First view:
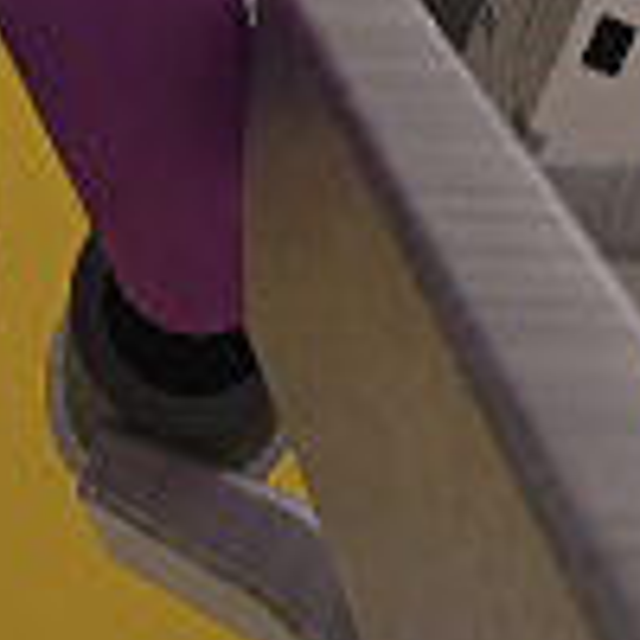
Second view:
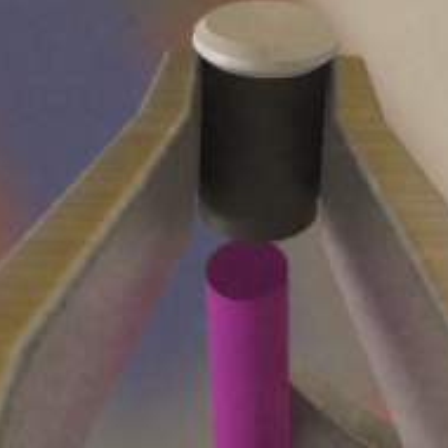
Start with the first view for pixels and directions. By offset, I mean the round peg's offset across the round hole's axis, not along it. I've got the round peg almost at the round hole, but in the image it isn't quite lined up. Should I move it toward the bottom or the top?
bottom

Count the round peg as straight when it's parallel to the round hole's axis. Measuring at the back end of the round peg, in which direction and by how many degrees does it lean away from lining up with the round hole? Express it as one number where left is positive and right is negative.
+9°

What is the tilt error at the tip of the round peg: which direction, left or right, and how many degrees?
Right, 9°
